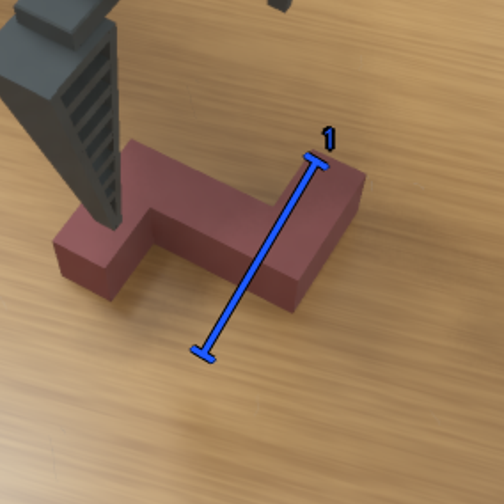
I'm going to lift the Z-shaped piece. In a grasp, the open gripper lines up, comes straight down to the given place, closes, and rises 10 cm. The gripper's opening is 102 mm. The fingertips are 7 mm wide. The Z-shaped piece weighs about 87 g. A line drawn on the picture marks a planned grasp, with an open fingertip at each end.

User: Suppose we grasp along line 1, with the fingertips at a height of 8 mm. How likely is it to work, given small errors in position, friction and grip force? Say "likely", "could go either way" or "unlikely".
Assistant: likely
